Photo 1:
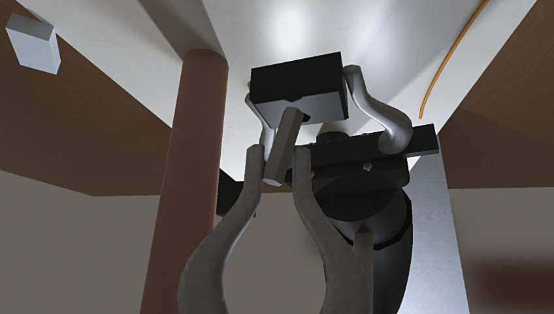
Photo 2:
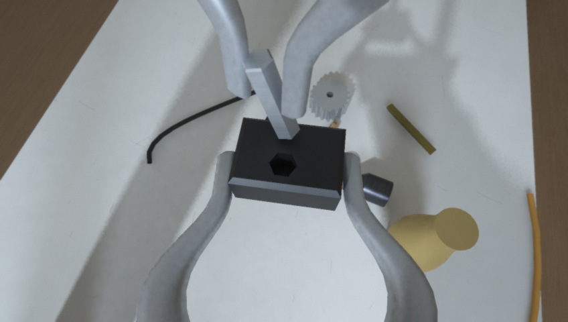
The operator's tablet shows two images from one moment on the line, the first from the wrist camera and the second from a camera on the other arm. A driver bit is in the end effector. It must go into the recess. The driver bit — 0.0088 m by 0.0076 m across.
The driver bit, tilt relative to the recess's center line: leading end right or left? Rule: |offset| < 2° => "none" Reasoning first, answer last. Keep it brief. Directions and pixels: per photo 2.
Leading end at (287, 130)
30 mm back along its center line: (257, 60)
If it were straight, that would be at (286, 66)
The difference has a component of 29.5 px left
At about 4.09 px/mm, that's 29.5 / 4.09 = 7.2 mm
Its rear end leans asin(7.2 / 30) = 14° that way, so its leading end points right
Answer: right

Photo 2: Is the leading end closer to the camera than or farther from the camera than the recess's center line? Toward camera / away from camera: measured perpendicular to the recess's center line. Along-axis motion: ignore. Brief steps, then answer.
Photo 2: leading end at (287, 130), recess at (283, 164)
Photo 1: leading end at (294, 111), recess at (300, 118)
Let g be the gap along the axis, d the offset away from photo 2's camera, and s the offset to the right in photo 2
s ≈ 2.0 mm
In photo 2 it looks 11.2 mm out along the axis: 0.41 g + 0.91 d - 0.02 s = 11.2
In photo 1 it looks -2.4 mm out along the axis: 0.87 g - 0.46 d - 0.2 s = -2.4
Solving: g = 3.4 mm, d = 10.8 mm
Answer: farther

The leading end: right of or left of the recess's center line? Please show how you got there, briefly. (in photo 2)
Leading end at (287, 130), recess at (283, 164)
Gap along the axis ≈ 3.3 mm
Pushed straight in, it lands at (287, 135)
Its miss has a component of 6.0 px right
Scale that way ≈ 2.97 px/mm
Offset = 6.0 / 2.97 = 2.0 mm
Answer: right

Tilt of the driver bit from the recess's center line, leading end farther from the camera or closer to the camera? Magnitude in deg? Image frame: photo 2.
closer, 6°
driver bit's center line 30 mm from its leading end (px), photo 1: (271, 181)
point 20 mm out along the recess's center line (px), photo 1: (300, 160)
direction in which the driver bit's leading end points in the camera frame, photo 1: [0.29, -0.90, 0.33]
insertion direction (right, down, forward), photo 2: [0.01, 0.40, 0.91]
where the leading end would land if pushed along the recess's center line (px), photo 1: (294, 104)

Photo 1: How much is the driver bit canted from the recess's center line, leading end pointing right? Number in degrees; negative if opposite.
15

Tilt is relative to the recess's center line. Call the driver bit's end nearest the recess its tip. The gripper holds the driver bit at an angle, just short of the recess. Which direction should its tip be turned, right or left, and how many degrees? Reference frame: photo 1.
Left, 15 degrees
